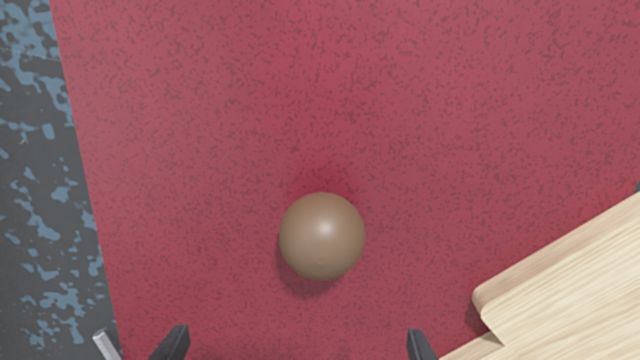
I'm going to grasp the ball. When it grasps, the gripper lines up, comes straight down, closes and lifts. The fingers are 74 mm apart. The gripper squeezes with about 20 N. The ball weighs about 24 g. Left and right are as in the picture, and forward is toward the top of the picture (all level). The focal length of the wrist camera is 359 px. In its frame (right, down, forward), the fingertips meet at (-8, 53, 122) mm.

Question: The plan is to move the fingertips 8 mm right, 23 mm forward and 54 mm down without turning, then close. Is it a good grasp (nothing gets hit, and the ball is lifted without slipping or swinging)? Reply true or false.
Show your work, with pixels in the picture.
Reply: Open fingertips: (242, 204) and (405, 205)
Their height above the table: 28 mm
Way in: clear.
The fingers overlap it by 8 mm from their tips.
They only catch its edge, so the first finger pushes it aside.
Answer: false

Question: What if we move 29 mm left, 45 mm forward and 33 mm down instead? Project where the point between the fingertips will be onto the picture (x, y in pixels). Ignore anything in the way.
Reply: (224, 175)

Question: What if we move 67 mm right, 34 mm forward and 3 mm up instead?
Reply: (525, 258)
